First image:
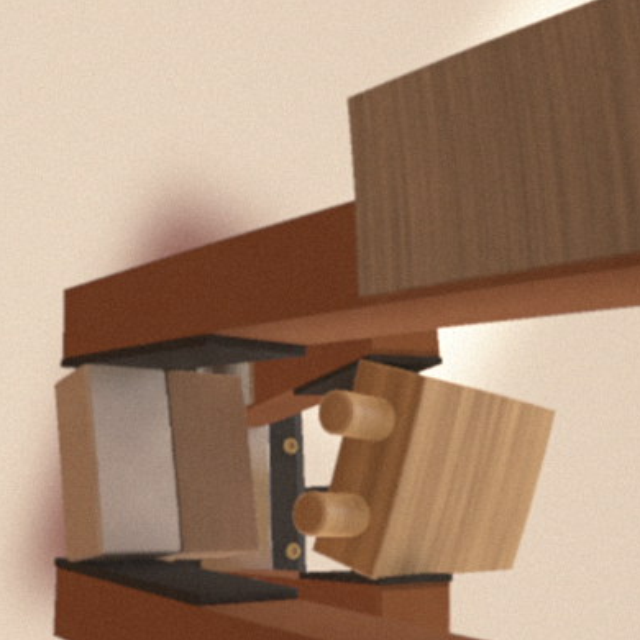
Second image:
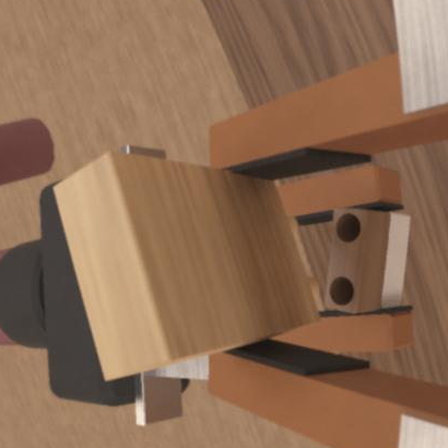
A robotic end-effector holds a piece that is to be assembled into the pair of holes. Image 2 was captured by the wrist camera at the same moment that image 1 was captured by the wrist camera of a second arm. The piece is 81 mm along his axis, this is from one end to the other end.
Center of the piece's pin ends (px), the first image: [321, 463]
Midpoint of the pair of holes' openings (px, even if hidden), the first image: [232, 467]
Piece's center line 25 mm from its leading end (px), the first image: [393, 470]
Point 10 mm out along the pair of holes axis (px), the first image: [274, 469]
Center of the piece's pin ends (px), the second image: [296, 257]
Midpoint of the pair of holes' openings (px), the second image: [345, 259]
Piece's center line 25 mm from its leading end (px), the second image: [255, 259]
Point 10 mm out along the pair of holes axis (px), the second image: [327, 259]
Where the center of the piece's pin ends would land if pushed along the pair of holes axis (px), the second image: [324, 257]
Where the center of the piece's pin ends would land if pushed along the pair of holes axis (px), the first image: [258, 461]
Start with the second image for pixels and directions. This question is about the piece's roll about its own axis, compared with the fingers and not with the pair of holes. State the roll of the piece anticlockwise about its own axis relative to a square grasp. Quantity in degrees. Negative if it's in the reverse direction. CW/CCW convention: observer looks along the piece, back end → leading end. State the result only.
20
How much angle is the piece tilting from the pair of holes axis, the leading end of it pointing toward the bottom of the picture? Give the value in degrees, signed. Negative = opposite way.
-1
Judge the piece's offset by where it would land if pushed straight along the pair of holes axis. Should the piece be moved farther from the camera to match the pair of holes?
No
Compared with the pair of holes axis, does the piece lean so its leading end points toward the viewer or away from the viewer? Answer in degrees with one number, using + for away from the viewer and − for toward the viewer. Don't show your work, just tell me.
10
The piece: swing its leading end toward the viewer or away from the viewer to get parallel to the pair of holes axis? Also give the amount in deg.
Toward, 10°
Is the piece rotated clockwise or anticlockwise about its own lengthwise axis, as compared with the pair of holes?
Anticlockwise
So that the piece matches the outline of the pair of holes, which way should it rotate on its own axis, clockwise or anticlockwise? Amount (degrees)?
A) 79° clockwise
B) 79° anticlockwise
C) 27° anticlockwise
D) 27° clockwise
D
